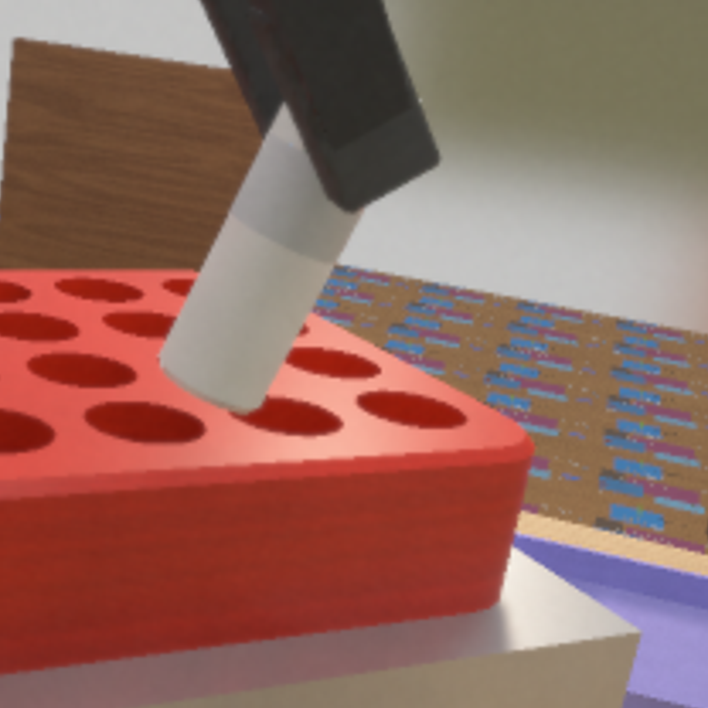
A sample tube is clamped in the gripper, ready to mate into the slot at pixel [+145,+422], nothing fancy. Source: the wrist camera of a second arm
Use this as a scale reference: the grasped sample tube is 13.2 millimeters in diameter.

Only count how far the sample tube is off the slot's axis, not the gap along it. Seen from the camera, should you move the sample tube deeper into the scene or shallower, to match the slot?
Deeper
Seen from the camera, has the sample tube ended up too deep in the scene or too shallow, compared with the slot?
Too shallow
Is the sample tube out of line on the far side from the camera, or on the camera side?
On the camera side, 9.2 mm.
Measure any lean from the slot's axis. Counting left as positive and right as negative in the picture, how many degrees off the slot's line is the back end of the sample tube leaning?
-18°
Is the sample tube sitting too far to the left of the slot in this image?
No
